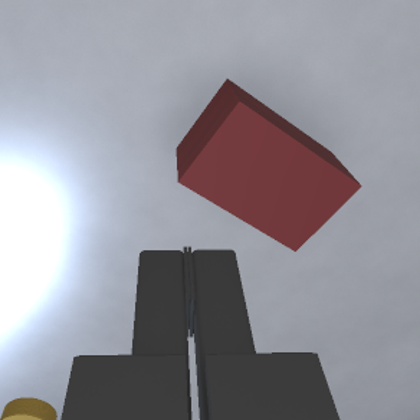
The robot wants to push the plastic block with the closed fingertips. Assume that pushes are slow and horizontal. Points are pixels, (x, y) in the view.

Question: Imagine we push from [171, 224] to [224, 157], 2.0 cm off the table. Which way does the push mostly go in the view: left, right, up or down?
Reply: up

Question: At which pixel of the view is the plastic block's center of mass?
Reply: [261, 165]

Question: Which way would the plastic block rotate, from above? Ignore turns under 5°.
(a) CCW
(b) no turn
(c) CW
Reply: c
